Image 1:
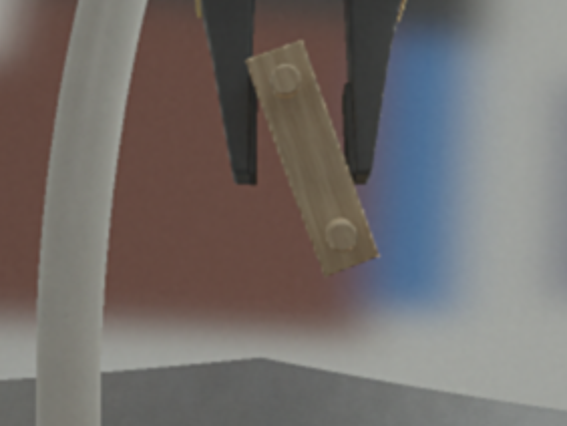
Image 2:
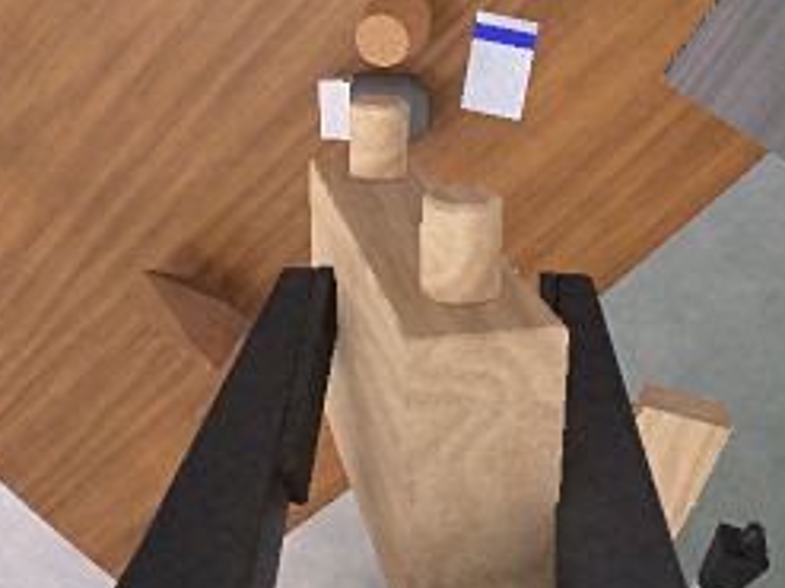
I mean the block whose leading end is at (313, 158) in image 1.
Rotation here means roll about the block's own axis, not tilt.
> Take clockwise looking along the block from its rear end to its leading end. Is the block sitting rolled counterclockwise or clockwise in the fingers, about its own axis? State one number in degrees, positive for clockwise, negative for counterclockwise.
20.5
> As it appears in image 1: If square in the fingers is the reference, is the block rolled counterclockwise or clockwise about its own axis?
Counterclockwise
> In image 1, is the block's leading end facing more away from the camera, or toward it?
Toward
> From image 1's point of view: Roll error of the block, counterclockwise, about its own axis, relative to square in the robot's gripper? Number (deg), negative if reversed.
20.5
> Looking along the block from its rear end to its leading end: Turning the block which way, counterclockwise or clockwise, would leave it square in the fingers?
Counterclockwise
